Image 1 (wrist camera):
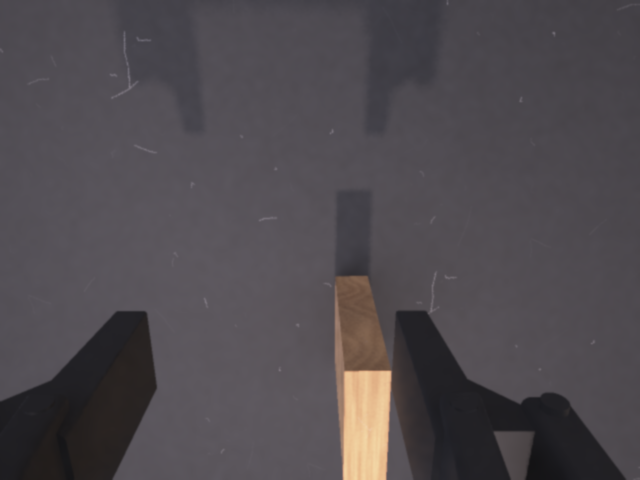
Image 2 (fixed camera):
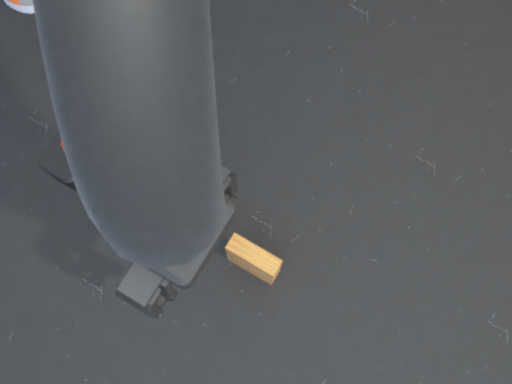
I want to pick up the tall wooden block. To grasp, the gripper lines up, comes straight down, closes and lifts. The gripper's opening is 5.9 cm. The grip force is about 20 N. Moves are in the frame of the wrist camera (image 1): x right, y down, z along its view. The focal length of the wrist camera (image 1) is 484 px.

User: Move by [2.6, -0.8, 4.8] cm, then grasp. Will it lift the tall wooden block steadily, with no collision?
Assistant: No.

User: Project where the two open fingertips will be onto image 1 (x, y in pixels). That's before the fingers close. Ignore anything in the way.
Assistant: [275, 294] and [446, 294]

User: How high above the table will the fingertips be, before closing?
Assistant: 4.2 cm

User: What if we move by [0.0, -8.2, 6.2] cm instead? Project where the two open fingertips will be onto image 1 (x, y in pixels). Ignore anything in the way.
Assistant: [210, 93] and [368, 94]

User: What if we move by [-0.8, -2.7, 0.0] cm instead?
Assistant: [120, 241] and [361, 241]

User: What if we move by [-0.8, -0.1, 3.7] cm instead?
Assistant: [166, 322] and [349, 321]

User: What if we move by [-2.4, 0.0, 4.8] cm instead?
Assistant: [132, 319] and [304, 318]
